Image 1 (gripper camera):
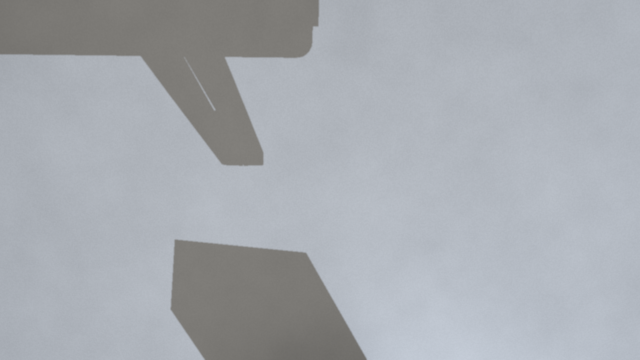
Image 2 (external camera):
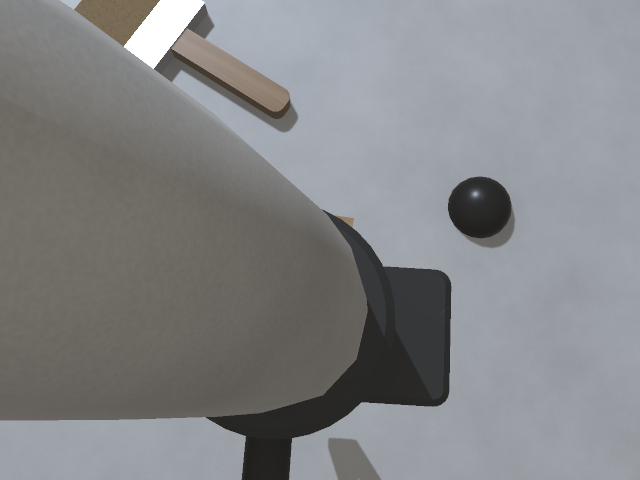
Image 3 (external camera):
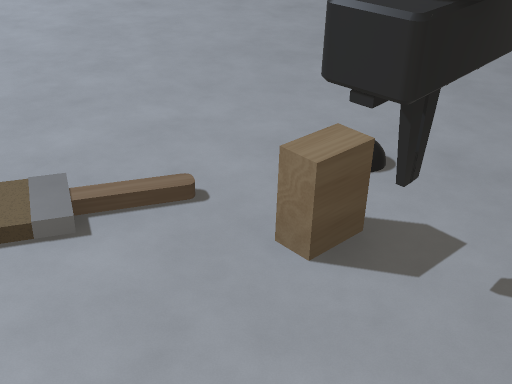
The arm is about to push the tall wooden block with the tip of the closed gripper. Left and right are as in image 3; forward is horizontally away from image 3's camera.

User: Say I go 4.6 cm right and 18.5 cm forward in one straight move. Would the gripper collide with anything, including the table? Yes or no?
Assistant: No
